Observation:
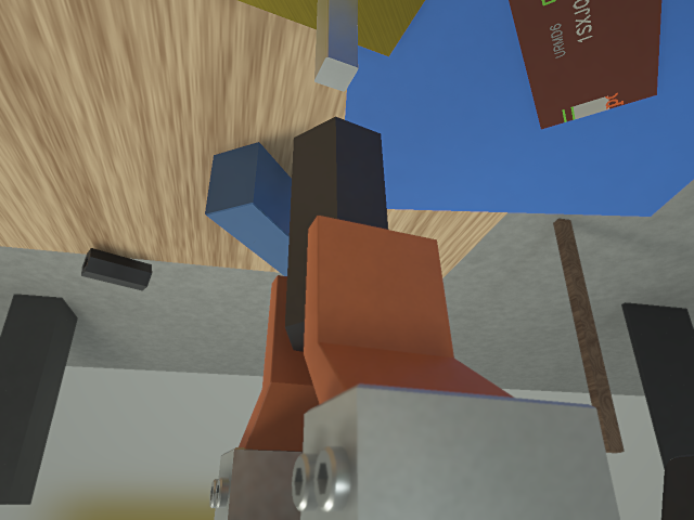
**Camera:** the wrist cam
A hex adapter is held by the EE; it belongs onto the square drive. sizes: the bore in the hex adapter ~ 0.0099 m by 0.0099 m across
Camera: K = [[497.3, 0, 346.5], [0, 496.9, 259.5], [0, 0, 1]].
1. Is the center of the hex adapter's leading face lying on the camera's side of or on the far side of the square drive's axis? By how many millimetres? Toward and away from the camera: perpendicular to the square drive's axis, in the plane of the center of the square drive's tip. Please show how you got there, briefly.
Leading end at (338, 152), square drive at (335, 75)
Gap along the axis ≈ 29.5 mm
Pushed straight on, it lands at (339, 64)
Its miss has a component of 10.9 px towards the camera
Scale that way ≈ 2.9 px/mm
Offset = 10.9 / 2.9 = 3.8 mm
=> 3.8 mm to the camera's side

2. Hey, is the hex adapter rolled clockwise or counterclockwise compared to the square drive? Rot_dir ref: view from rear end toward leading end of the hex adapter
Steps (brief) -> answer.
Across its leading end, its midline runs from (296, 154) to (380, 150)
Matched to the square drive, that would run from (298, 140) to (375, 163)
So it's rolled about 26° counterclockwise
=> Counterclockwise

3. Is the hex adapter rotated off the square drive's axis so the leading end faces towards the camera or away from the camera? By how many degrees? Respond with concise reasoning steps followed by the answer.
If it were straight, the hex adapter would be seen about 52° from end-on
It's seen about 46° from end-on
Its rear end leans 52 - 46 = 6° towards the camera, so its leading end points away from the camera
=> 6° away

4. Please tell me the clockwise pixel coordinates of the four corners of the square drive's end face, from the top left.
(326, 56), (359, 68), (344, 92), (313, 81)

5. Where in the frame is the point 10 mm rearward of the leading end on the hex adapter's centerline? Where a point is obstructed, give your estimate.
(339, 184)

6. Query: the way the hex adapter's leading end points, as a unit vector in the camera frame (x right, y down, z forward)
[-0.02, -0.85, 0.52]
